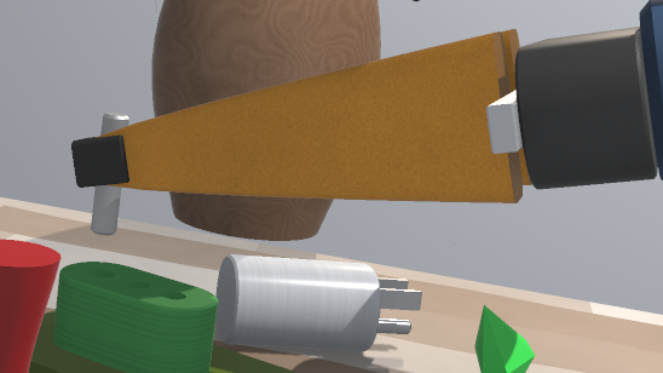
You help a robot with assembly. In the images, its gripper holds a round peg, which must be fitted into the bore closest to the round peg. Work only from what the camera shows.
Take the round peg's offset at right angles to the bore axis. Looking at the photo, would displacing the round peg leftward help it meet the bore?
No
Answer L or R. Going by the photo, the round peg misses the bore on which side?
L
